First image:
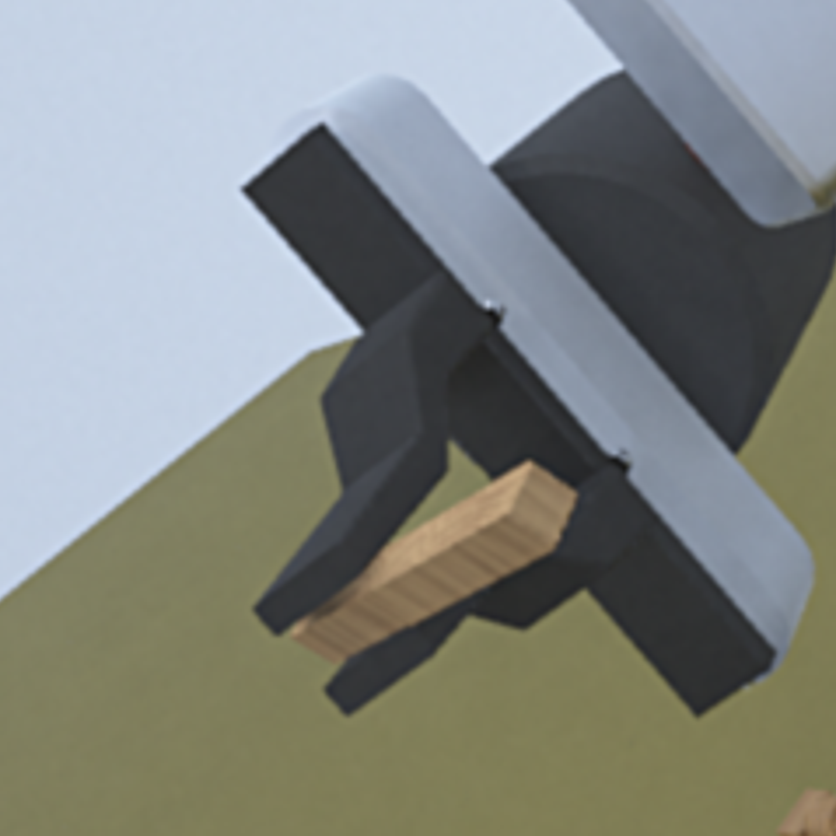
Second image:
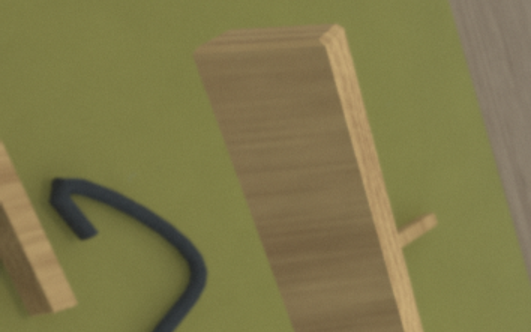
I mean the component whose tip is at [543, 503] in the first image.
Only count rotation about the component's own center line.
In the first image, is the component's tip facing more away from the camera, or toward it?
Toward
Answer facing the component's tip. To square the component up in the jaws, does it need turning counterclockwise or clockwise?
Clockwise
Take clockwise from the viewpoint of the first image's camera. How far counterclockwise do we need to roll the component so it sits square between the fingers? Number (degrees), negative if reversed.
-16
